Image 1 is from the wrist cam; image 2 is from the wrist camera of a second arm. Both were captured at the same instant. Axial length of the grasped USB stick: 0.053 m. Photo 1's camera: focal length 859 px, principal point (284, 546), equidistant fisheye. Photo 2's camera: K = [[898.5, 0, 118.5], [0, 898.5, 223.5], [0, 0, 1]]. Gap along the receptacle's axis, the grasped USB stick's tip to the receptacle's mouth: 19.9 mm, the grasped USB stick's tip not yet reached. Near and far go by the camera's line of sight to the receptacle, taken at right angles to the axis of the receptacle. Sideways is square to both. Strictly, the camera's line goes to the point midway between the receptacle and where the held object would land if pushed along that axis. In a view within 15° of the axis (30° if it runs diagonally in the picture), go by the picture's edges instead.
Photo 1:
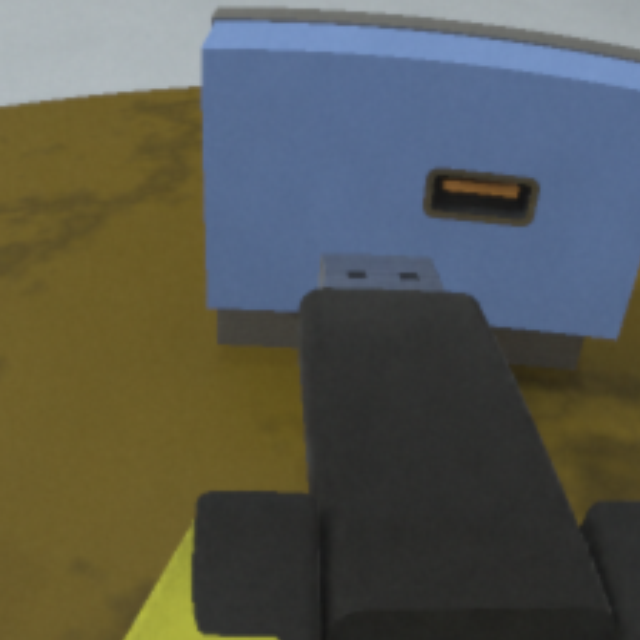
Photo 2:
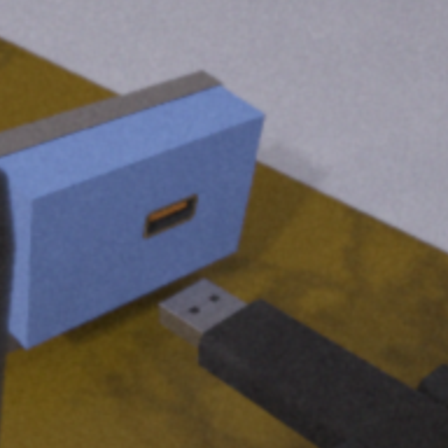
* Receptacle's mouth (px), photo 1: (481, 197)
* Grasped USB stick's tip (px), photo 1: (374, 273)
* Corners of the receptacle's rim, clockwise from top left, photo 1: (434, 174), (532, 185), (525, 220), (429, 210)
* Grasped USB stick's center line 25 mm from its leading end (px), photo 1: (408, 395)
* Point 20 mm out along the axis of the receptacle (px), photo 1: (505, 276)
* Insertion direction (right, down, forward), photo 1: [0.05, -0.75, 0.66]
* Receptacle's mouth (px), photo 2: (170, 216)
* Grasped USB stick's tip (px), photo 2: (181, 299)
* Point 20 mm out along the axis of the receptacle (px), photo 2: (237, 269)
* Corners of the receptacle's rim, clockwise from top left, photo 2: (148, 215), (195, 196), (191, 216), (146, 235)
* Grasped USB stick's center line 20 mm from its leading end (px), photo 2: (264, 352)
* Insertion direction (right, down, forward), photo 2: [-0.61, -0.53, 0.59]
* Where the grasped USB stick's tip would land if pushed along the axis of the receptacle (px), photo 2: (116, 242)
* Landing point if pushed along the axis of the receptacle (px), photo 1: (369, 194)
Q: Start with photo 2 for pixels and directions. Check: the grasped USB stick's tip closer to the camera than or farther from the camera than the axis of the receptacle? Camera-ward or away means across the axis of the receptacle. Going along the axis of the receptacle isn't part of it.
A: Closer
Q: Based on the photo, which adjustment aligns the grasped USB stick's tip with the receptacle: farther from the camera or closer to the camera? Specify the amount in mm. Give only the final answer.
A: 9 mm farther
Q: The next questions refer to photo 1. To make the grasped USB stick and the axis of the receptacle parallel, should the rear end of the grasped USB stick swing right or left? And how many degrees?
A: 6 degrees left
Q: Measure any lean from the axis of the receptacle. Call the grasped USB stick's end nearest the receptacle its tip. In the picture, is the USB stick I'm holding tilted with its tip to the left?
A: Yes
